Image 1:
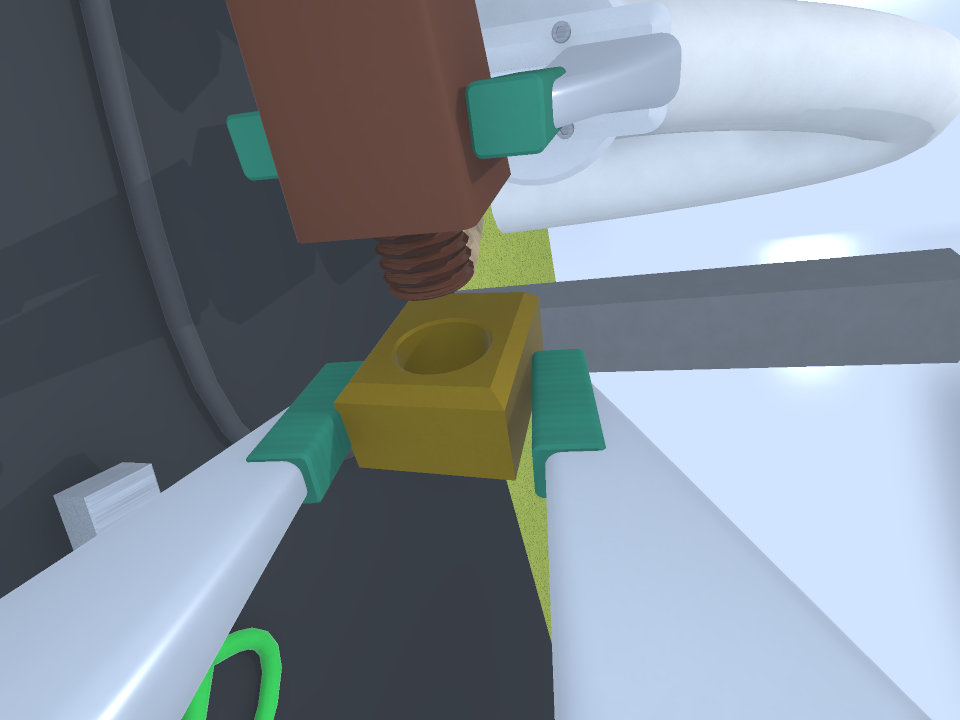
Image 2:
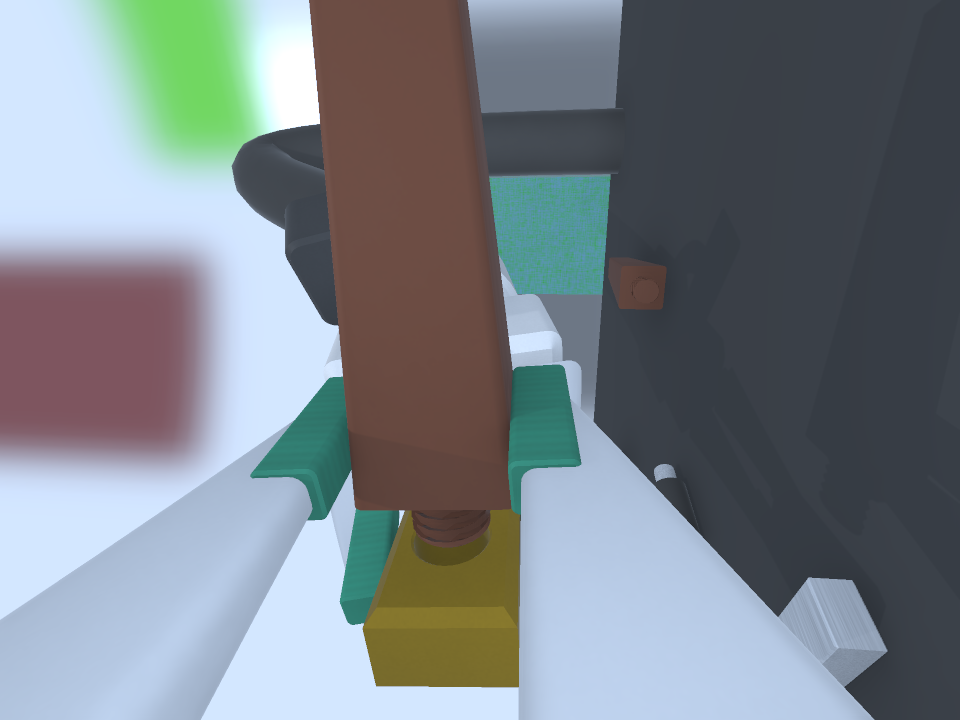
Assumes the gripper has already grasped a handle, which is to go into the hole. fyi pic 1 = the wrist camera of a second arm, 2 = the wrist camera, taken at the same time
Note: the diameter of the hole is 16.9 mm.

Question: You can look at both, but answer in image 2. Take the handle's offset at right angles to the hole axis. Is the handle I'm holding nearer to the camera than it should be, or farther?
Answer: It's nearer than it should be.
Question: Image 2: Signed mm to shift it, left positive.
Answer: 0.7 mm
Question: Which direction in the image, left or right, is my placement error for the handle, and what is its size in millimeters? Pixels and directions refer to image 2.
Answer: Right, 0.7 mm
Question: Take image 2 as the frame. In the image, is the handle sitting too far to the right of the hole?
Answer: Yes
